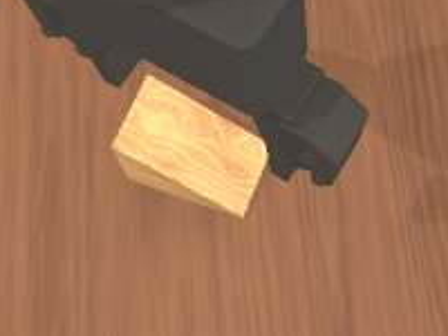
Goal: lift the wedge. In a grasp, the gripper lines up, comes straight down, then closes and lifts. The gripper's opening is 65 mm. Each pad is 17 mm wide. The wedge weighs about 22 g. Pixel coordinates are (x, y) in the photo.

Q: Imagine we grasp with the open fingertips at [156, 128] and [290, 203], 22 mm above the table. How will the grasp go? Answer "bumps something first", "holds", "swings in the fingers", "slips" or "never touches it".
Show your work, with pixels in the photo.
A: Way in: a finger hits the wedge at [128, 124].
Answer: bumps something first
